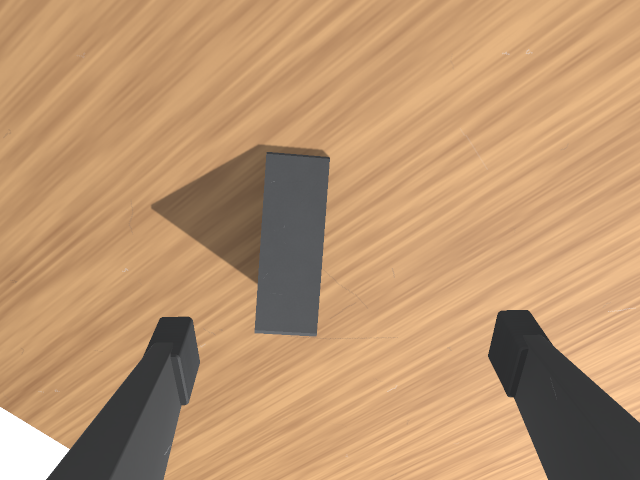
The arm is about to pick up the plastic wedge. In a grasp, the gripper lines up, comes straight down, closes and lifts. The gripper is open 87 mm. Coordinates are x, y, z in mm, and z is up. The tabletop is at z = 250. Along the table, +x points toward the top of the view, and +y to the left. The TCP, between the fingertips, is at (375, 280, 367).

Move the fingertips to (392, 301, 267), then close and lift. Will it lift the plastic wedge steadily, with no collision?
No

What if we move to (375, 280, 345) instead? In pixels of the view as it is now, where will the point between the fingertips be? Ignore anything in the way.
(340, 294)

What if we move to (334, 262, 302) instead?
(370, 312)
